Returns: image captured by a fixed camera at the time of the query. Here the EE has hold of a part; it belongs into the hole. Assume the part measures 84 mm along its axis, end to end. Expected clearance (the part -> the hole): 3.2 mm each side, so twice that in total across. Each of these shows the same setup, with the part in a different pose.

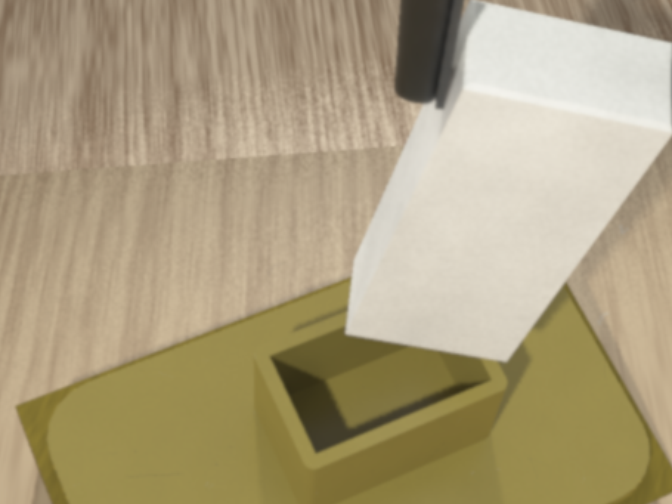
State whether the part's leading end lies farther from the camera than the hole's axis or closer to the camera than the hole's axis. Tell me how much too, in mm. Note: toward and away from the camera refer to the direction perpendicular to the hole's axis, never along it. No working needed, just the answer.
6.9 mm farther
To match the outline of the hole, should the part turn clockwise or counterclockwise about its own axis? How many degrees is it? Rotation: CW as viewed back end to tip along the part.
30° counterclockwise
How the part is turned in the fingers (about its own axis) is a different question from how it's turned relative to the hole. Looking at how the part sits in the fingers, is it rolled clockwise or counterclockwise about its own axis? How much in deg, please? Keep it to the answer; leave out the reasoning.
0°
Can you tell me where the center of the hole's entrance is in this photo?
(381, 368)
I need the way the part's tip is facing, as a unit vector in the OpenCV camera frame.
[-0.26, 0.45, 0.86]

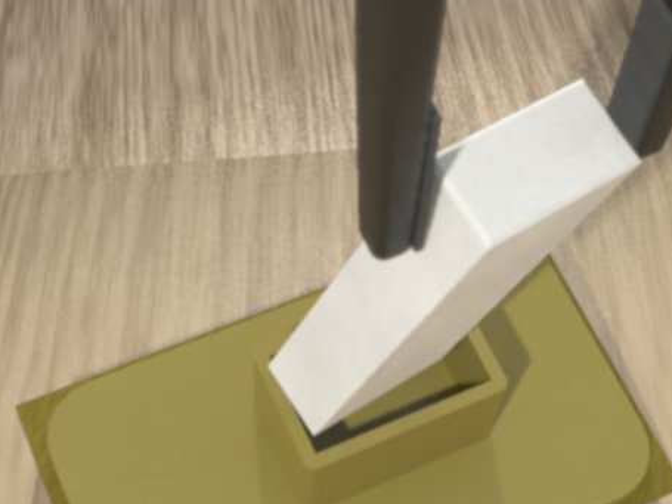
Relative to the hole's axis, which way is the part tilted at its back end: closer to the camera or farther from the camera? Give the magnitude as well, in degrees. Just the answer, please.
1° closer
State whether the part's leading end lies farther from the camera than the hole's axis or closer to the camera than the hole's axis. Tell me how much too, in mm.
2.7 mm closer
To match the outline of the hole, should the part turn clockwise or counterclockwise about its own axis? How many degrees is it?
11° clockwise
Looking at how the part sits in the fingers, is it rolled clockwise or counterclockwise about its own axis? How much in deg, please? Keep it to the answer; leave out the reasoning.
10° counterclockwise
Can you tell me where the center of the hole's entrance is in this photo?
(381, 368)
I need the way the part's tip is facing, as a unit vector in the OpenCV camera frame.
[-0.37, 0.41, 0.84]

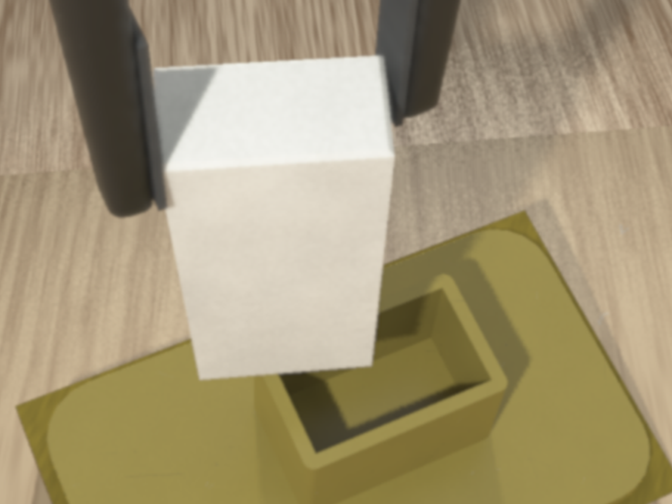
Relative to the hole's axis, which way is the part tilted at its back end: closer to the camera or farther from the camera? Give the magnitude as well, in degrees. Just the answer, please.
5° closer
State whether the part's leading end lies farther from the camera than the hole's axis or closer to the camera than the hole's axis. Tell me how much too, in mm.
2.2 mm closer
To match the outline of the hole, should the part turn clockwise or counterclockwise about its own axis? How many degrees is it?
19° counterclockwise
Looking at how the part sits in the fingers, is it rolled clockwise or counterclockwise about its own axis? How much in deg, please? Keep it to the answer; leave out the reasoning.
19° clockwise
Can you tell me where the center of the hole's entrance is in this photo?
(381, 368)
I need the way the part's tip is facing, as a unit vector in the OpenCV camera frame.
[-0.09, 0.40, 0.91]

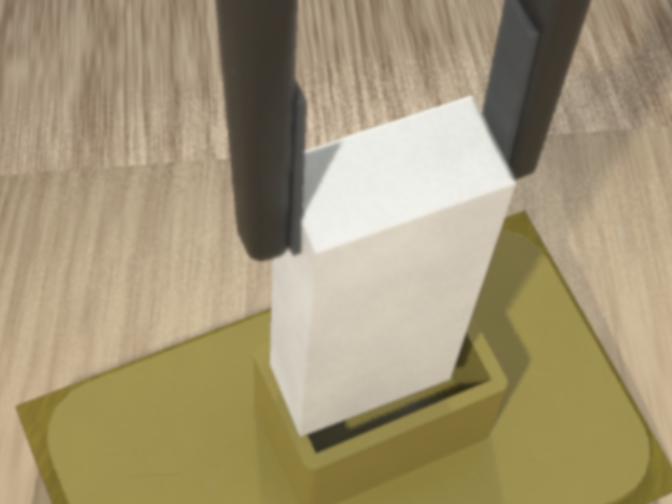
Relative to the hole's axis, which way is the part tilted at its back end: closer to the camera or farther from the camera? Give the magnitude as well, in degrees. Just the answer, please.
4° closer
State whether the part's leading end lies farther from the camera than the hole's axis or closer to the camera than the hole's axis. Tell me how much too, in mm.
2.1 mm closer
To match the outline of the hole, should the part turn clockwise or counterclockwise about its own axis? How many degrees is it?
2° counterclockwise
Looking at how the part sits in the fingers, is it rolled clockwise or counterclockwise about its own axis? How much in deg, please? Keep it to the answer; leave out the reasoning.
0°
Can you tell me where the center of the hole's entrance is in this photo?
(381, 368)
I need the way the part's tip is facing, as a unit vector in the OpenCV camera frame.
[-0.12, 0.41, 0.90]

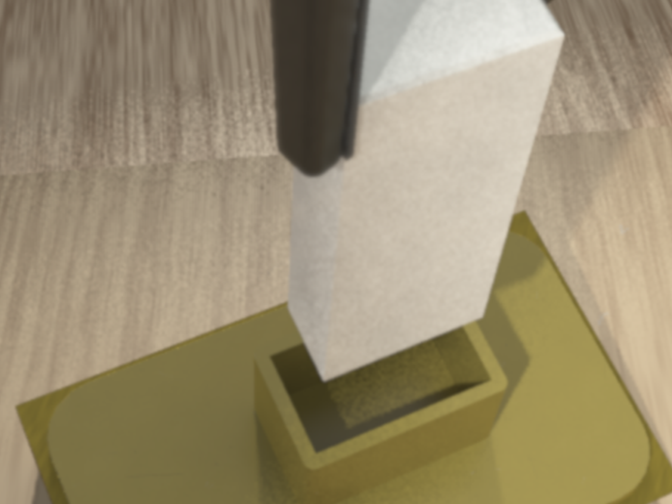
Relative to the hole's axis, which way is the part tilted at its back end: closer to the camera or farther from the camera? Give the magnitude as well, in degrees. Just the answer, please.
0°
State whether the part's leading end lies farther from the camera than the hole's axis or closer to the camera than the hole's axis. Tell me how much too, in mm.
2.2 mm closer
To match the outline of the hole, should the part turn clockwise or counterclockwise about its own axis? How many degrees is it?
0°
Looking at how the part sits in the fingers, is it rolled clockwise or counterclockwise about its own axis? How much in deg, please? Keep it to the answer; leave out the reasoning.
18° clockwise
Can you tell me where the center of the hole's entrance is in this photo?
(381, 368)
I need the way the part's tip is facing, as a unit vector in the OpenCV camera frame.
[-0.12, 0.48, 0.87]

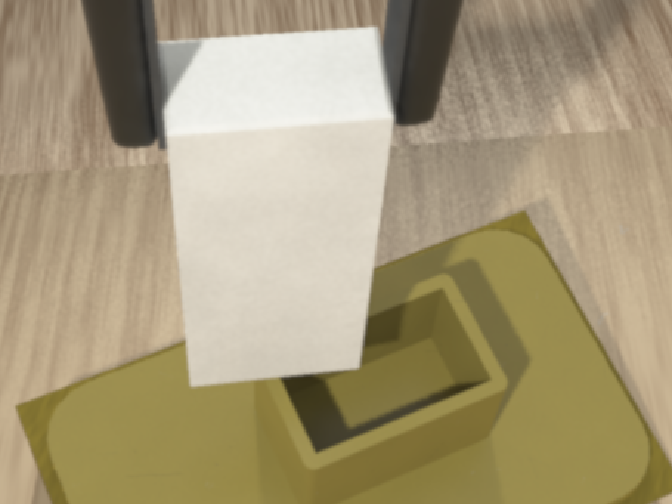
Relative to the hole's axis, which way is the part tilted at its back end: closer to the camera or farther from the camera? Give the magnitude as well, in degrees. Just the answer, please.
0°
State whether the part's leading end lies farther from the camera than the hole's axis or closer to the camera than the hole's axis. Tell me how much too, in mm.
1.5 mm closer
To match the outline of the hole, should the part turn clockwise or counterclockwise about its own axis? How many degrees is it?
17° counterclockwise
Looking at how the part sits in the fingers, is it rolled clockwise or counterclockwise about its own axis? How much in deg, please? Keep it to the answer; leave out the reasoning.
0°
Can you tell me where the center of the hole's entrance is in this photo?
(381, 368)
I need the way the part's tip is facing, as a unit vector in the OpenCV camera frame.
[-0.12, 0.48, 0.87]

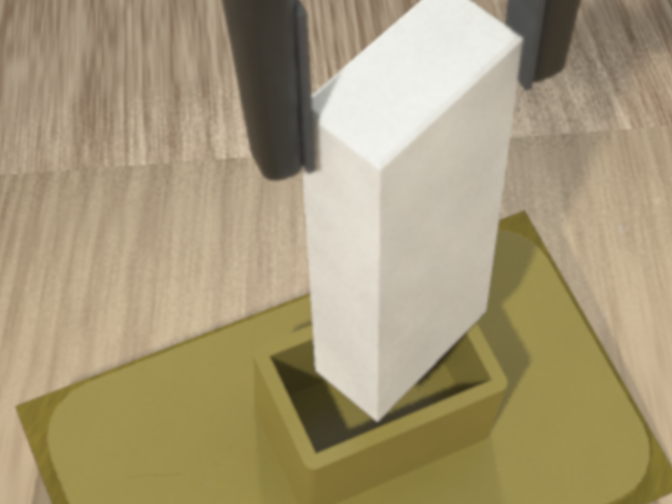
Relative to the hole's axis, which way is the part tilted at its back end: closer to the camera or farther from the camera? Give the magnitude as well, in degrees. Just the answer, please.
1° farther
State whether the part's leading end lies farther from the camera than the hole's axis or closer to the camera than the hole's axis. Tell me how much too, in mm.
1.8 mm farther
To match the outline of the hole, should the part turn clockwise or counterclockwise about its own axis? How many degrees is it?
23° clockwise
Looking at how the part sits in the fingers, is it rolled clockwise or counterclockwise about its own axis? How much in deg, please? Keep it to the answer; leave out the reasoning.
23° counterclockwise
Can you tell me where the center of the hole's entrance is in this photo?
(381, 368)
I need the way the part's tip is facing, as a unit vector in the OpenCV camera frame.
[-0.06, 0.50, 0.86]

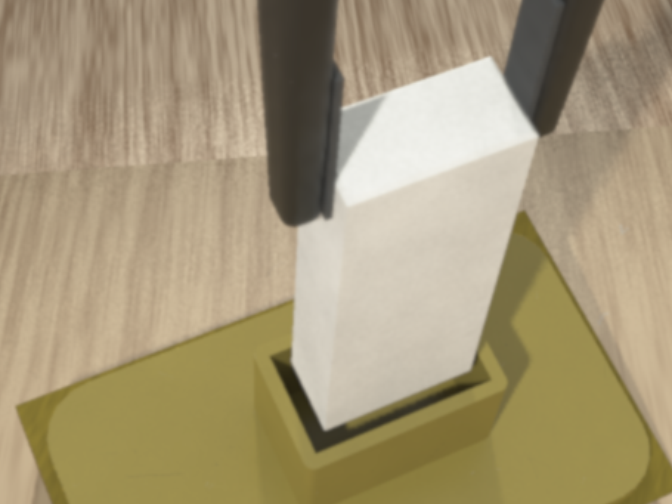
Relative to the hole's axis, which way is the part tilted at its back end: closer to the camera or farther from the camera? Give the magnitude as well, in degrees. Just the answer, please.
0°
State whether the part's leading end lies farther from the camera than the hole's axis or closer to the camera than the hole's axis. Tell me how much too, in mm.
0.0 mm
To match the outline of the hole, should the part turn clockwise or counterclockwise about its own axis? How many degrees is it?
0°
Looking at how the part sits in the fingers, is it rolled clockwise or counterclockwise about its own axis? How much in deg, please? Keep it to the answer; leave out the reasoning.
0°
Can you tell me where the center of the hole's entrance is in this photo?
(381, 368)
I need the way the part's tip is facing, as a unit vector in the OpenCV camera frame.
[-0.12, 0.48, 0.87]
